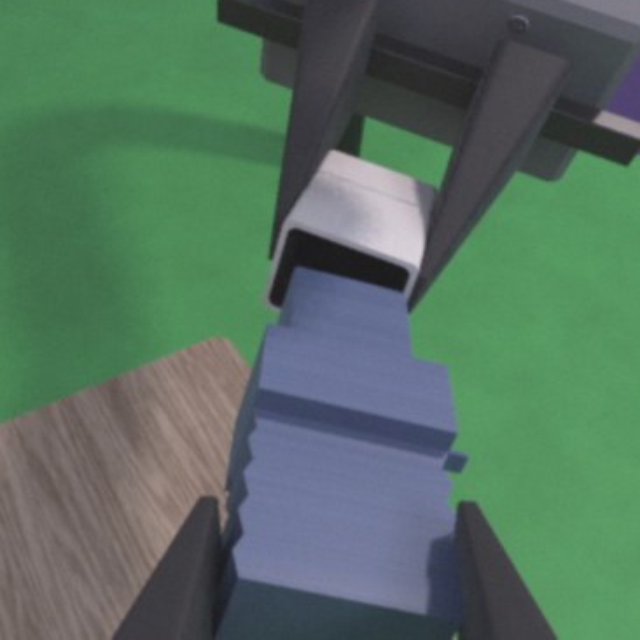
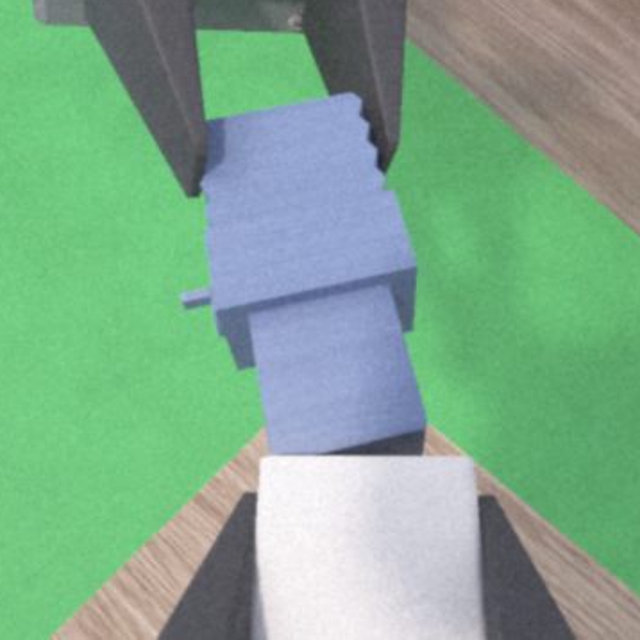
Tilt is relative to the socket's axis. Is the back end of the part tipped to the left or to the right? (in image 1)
right
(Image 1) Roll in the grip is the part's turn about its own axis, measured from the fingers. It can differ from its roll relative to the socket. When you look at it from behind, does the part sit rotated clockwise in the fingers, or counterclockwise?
clockwise
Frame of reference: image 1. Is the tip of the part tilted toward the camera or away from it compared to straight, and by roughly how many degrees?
Toward the camera, 2°
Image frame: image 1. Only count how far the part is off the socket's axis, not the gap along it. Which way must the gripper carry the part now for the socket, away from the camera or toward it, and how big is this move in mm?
Toward the camera, 2.8 mm.
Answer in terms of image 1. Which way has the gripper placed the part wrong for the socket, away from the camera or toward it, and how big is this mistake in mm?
Away from the camera, 2.8 mm.
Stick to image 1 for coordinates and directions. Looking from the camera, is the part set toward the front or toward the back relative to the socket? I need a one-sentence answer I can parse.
It is set toward the back.
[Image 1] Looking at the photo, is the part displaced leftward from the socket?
No
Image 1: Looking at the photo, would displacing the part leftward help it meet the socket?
Yes
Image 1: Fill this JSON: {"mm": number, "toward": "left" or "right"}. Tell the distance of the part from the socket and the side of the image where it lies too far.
{"mm": 2.0, "toward": "right"}
